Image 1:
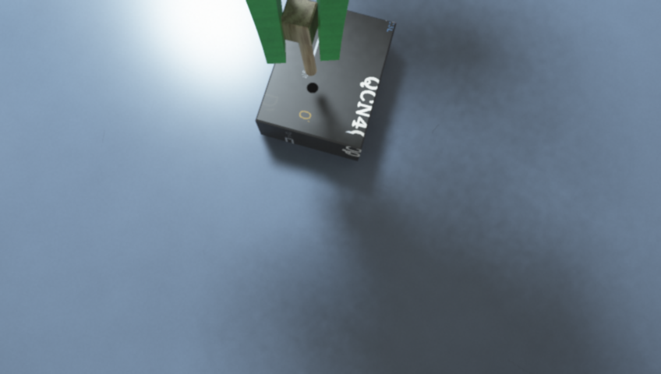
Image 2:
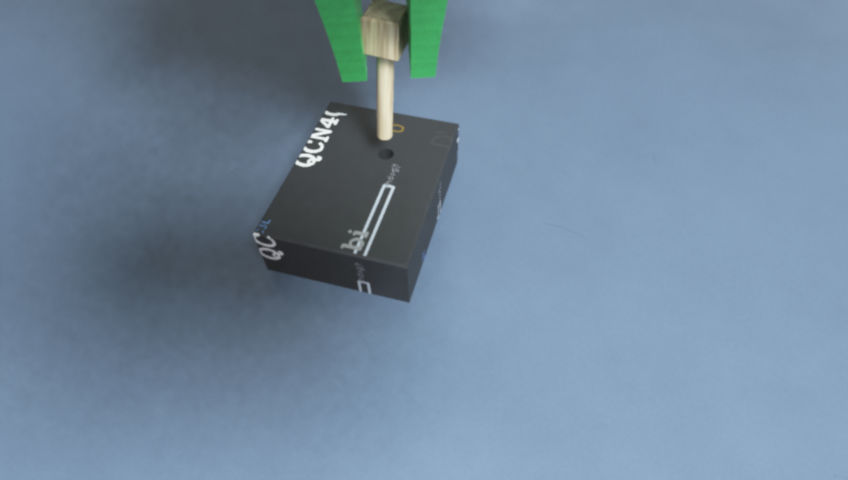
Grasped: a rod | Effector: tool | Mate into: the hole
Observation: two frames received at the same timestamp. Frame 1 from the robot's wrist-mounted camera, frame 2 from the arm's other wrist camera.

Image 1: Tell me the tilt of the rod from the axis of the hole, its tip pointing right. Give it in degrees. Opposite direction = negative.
4.4
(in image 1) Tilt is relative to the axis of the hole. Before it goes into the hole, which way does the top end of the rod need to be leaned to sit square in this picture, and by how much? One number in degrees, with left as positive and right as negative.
-4.4°
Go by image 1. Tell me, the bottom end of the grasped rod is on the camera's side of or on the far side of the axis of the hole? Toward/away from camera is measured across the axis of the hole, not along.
far side
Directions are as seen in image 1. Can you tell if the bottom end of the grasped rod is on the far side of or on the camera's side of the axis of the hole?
far side
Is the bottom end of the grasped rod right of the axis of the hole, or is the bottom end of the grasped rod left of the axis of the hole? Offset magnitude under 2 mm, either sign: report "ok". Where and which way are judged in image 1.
ok
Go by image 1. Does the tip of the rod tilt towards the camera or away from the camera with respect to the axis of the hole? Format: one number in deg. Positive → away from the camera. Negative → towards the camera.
0.2
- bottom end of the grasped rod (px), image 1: [311, 70]
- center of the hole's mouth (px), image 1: [312, 87]
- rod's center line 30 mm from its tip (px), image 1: [300, 23]
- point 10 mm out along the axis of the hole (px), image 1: [312, 75]
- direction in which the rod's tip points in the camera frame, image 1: [0.06, 0.19, 0.98]
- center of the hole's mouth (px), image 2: [385, 154]
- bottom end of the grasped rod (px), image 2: [384, 134]
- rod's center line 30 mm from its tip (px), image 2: [385, 34]
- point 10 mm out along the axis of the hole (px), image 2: [383, 127]
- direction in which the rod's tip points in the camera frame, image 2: [-0.06, 0.61, 0.79]
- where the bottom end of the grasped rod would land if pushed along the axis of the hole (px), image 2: [386, 159]
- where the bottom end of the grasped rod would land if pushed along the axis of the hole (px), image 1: [311, 82]
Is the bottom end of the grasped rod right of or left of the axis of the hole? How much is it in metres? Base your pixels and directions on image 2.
right, 0.0001 m
